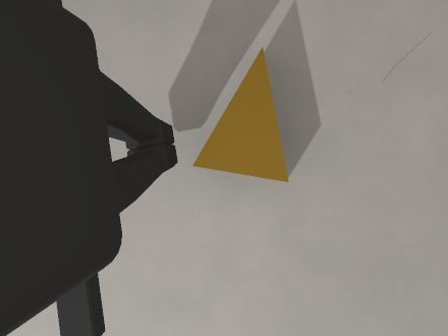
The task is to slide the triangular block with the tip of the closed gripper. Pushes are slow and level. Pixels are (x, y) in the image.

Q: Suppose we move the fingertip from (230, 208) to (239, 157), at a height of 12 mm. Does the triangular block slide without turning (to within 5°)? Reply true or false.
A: true
